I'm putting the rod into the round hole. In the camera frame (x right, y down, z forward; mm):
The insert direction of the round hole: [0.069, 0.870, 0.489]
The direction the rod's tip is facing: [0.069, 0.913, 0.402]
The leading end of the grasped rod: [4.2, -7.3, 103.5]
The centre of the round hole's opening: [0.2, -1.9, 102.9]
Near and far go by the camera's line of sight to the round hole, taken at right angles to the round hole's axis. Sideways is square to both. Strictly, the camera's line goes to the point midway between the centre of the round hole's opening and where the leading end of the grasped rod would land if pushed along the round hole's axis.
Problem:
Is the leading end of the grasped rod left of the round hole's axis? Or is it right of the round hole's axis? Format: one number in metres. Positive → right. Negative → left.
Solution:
0.004
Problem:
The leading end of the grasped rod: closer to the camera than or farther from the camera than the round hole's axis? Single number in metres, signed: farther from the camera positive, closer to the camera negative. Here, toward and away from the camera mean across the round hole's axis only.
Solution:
0.003
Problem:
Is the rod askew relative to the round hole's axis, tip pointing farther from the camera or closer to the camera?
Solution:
closer
